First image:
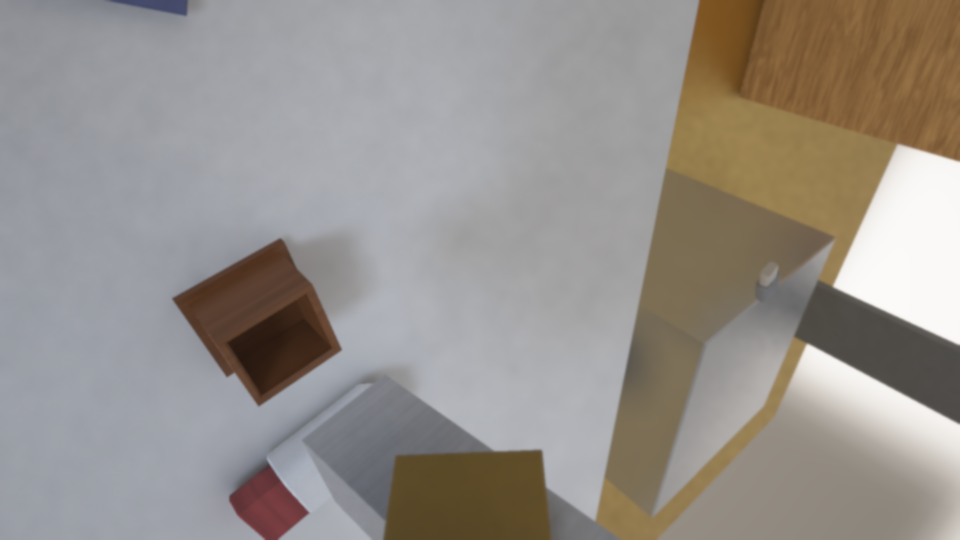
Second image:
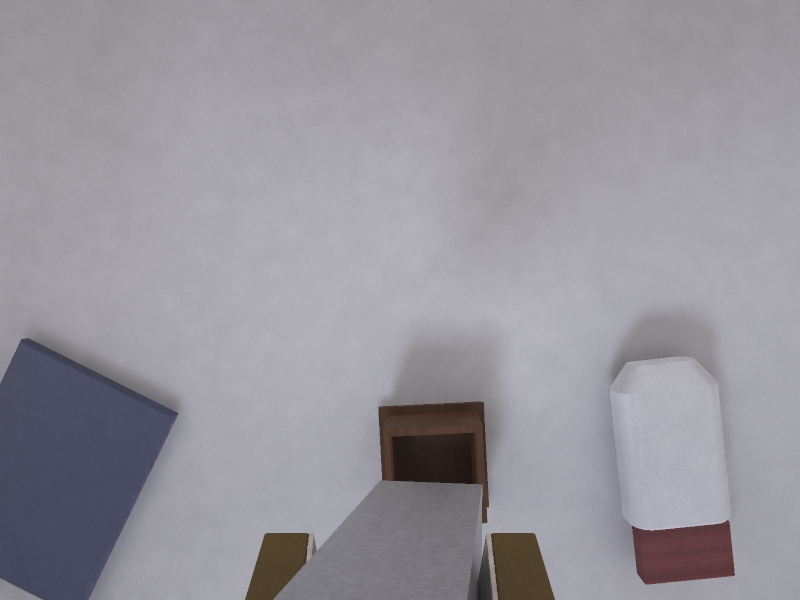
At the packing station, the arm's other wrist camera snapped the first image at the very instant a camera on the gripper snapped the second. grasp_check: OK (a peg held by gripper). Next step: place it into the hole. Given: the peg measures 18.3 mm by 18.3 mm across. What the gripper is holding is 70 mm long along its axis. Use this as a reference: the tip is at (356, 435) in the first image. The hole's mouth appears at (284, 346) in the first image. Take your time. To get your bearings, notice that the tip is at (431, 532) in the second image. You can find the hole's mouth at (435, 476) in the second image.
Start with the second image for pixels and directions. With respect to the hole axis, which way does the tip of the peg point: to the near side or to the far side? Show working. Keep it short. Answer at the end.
Tip at (431, 532)
20 mm back along its center line: (417, 569)
If it were straight, that would be at (433, 583)
The difference has a component of 13.8 px to the near side
At about 6.59 px/mm, that's 13.8 / 6.59 = 2.1 mm
Its rear end leans asin(2.1 / 20) = 6° that way, so its tip points to the far side
So: Far side
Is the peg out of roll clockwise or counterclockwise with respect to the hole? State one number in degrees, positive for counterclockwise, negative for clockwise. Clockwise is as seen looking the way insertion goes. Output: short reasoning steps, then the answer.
Across its tip, its midline runs from (387, 530) to (476, 535)
Matched to the hole, that would run from (387, 533) to (475, 532)
So it's rolled about 3° clockwise
So: -3
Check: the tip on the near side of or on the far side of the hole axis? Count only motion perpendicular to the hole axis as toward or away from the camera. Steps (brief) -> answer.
The second image: tip at (431, 532), hole at (435, 476)
The first image: tip at (356, 435), hole at (284, 346)
Let g be the gap along the axis, d the offset away from the second image's camera, and s the offset to the right in the second image
s ≈ -1.7 mm
In the second image it looks 9.7 mm out along the axis: 0.28 g + 0.96 d + 0.02 s = 9.7
In the first image it looks 21.2 mm out along the axis: 0.69 g - 0.08 d + 0.72 s = 21.2
Solving: g = 32.6 mm, d = 0.6 mm
So: Far side
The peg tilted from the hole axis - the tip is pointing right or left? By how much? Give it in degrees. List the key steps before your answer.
Tip at (431, 532)
20 mm back along its center line: (417, 569)
If it were straight, that would be at (433, 583)
The difference has a component of 15.3 px left
At about 6.66 px/mm, that's 15.3 / 6.66 = 2.3 mm
Its rear end leans asin(2.3 / 20) = 7° that way, so its tip points right
So: Right, 7°
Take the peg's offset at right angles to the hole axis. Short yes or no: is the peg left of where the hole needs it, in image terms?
Yes
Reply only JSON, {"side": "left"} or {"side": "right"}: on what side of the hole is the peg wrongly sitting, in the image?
{"side": "left"}
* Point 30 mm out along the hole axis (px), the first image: (354, 430)
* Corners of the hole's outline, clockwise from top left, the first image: (228, 343), (307, 294), (333, 349), (262, 397)
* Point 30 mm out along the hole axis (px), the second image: (439, 523)
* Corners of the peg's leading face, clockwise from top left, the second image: (387, 485), (476, 489), (476, 581), (386, 576)
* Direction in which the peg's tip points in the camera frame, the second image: [0.15, 0.07, 0.99]
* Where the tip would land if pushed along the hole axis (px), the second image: (428, 479)
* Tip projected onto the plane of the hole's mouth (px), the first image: (279, 343)
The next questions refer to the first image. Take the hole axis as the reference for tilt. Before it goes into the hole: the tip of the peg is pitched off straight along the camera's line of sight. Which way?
Away from the lens
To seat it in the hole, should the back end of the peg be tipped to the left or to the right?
left
